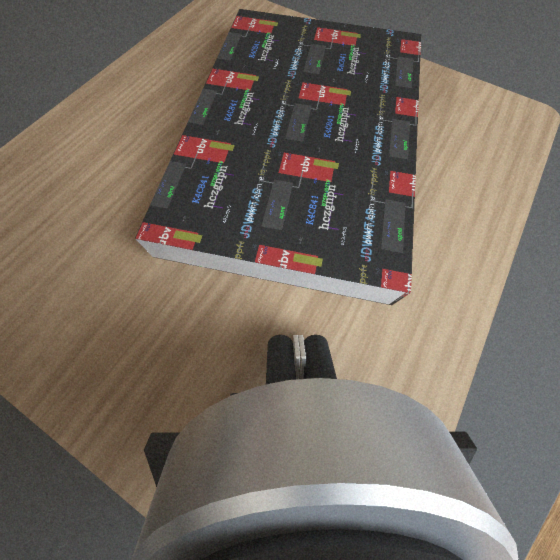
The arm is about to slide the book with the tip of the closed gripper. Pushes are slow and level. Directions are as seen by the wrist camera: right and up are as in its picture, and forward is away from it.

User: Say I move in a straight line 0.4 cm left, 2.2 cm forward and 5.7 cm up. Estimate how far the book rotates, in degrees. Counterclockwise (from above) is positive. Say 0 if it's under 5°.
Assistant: 0
